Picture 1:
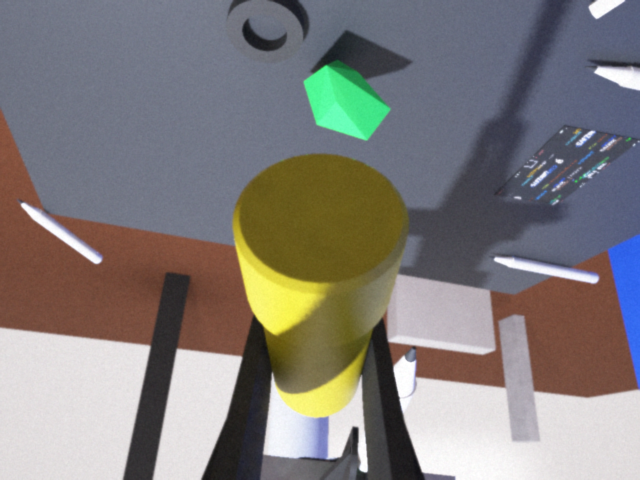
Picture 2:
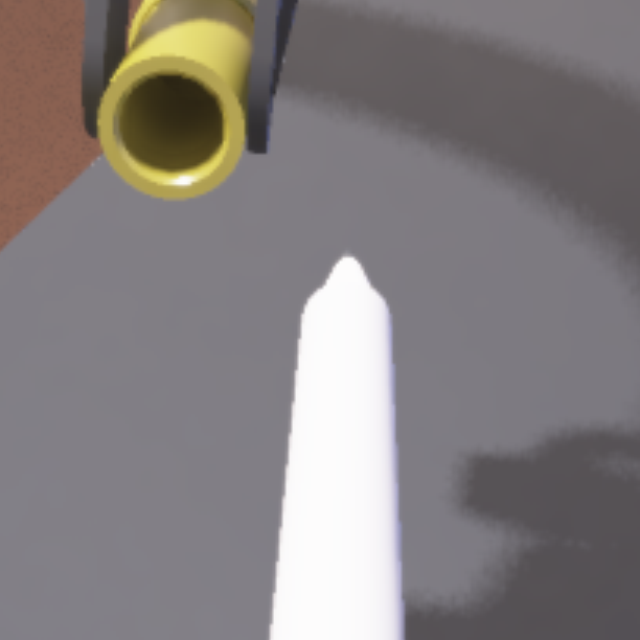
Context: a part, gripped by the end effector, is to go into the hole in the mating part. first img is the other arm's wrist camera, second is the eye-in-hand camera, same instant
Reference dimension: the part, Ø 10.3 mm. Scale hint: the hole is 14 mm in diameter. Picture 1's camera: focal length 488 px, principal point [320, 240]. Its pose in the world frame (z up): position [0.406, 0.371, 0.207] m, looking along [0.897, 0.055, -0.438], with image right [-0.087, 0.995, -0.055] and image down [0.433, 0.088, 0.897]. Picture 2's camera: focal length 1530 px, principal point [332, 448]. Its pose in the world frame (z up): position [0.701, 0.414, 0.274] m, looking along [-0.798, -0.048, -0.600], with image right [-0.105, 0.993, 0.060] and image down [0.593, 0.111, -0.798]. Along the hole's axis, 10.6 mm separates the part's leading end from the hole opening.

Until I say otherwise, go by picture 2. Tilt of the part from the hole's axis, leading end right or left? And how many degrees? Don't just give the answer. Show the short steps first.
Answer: Leading end at [348, 253]
50 mm back along its center line: [343, 419]
If it were straight, that would be at [346, 431]
The difference has a component of 4.8 px left
At about 9.91 px/mm, that's 4.8 / 9.91 = 0.5 mm
Its back end leans asin(0.5 / 50) = 1° that way, so its leading end points right
Final answer: right, 1°
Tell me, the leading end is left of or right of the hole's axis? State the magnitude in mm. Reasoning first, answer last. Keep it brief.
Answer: Leading end at [348, 253], hole at [171, 128]
Gap along the axis ≈ 10.6 mm
Pushed straight in, it lands at [349, 225]
Its miss has a component of 191.6 px right
Scale that way ≈ 7.5 px/mm
Offset = 191.6 / 7.5 = 25.5 mm
Final answer: right, 25.5 mm
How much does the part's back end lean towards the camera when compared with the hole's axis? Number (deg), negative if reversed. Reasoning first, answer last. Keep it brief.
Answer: Leading end at [348, 253]
50 mm back along its center line: [343, 419]
If it were straight, that would be at [346, 431]
The difference has a component of 10.7 px towards the camera
At about 8.87 px/mm, that's 10.7 / 8.87 = 1.2 mm
Its back end leans asin(1.2 / 50) = 1° that way, so its leading end points away from the camera
Final answer: +1
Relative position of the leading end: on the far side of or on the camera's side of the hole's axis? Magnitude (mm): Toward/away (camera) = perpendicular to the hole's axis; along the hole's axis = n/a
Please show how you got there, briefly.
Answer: Picture 2: leading end at [348, 253], hole at [171, 128]
Picture 1: leading end at [414, 347], hole at [316, 372]
Let g be the gap along the axis, d the offset away from picture 2's camera, and s the offset to the right in picture 2
s ≈ 25.6 mm
In picture 2 it looks 6.2 mm out along the axis: 0.3 g + 0.93 d - 0.19 s = 6.2
In picture 1 it looks -6.8 mm out along the axis: 0.33 g - 0.94 d - 0.09 s = -6.8
Solving: g = 10.6 mm, d = 8.5 mm
Final answer: far side, 8.5 mm
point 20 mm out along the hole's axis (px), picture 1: [316, 399]
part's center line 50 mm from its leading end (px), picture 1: [387, 408]
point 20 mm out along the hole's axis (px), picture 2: [153, 176]
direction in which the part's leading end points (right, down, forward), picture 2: [0.02, -0.45, 0.89]
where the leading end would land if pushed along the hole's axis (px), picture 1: [421, 330]
